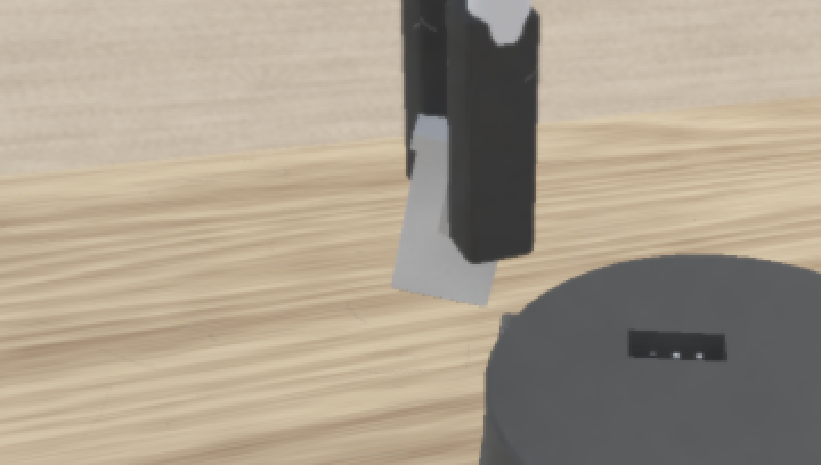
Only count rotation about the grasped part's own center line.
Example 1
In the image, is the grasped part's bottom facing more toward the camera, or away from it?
away

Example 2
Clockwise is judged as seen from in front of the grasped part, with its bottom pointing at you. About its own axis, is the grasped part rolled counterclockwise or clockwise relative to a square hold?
counterclockwise
